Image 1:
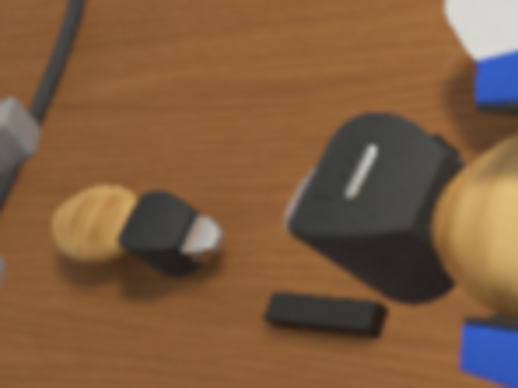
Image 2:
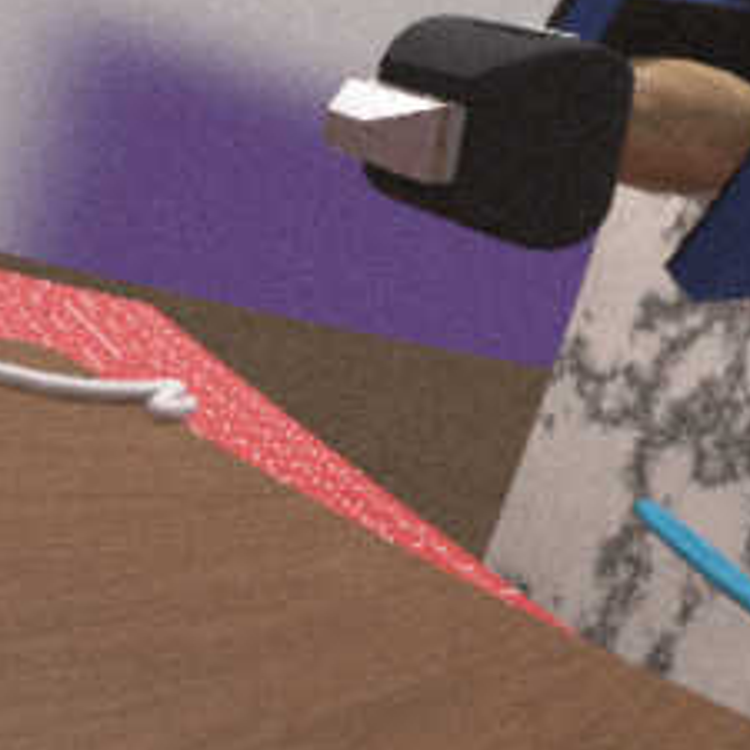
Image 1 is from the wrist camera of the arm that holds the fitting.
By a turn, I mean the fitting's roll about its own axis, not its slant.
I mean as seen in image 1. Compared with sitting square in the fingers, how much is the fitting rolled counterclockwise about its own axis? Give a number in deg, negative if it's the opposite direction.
-27
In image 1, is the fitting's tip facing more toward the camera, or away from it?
Away
